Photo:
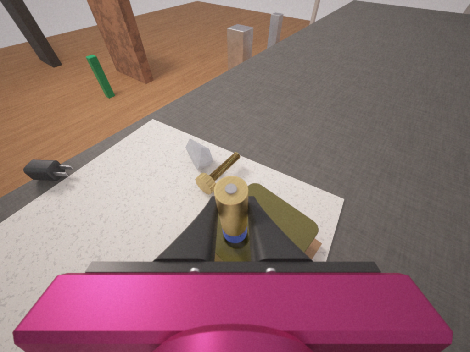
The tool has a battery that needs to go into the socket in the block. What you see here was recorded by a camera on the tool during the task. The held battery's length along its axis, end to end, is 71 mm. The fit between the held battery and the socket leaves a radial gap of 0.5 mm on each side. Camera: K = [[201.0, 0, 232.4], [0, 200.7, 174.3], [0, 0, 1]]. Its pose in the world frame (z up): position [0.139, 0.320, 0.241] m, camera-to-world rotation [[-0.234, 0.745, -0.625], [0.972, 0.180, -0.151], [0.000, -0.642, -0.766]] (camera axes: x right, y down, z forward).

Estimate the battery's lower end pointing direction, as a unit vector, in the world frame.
[-0.07, 0.03, -1.00]

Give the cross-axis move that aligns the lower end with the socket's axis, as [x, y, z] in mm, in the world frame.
[1.1, 1.6, 0.0]

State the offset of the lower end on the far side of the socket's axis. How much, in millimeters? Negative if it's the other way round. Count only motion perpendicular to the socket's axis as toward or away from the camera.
1.4

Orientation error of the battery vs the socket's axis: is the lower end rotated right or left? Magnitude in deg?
right, 2 degrees

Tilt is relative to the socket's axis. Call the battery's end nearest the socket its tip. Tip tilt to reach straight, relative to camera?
4° toward the camera.

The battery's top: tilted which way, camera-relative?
Toward the camera.

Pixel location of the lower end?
[235, 231]

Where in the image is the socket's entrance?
[236, 236]

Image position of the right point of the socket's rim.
[248, 236]

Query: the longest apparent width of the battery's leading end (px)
24 px

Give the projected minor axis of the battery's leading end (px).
23 px

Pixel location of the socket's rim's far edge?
[236, 224]

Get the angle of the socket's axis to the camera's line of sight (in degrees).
23 degrees

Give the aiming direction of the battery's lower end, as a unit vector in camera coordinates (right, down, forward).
[0.04, 0.59, 0.81]

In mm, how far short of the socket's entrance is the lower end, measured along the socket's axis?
6.7 mm

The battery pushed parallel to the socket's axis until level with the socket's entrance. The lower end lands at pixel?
[235, 234]

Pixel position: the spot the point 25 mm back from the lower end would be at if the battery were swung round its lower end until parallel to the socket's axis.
[235, 217]
